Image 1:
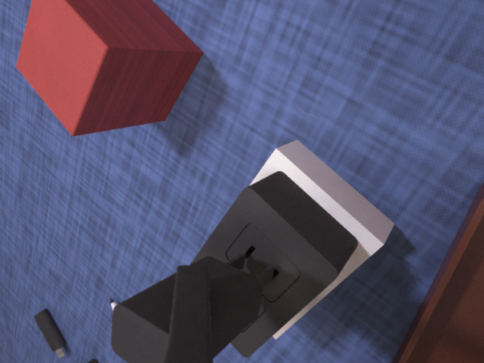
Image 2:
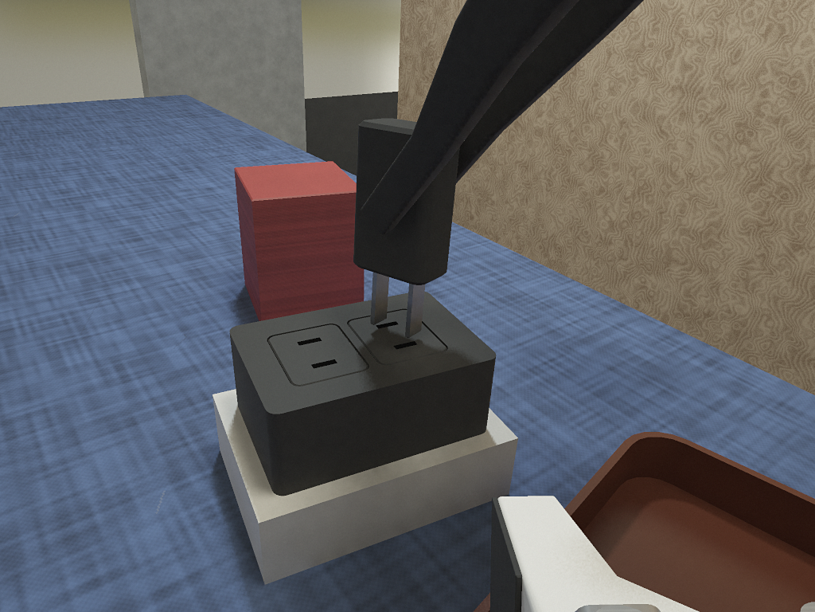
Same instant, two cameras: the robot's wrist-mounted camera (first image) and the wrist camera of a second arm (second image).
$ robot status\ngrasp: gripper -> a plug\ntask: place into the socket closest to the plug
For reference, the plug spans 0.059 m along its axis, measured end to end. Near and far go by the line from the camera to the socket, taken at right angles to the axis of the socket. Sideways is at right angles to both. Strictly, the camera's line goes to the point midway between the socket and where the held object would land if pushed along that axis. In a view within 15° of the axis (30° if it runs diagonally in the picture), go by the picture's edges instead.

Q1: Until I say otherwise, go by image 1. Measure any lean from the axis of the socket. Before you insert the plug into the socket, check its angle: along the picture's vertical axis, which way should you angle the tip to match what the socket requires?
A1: Up
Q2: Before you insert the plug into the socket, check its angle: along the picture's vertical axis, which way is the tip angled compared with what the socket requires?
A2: Down
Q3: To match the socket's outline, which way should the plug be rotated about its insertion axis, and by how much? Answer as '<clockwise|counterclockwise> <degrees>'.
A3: clockwise 29
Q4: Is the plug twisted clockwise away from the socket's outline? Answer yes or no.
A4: No
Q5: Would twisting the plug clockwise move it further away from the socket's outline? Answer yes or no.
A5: No
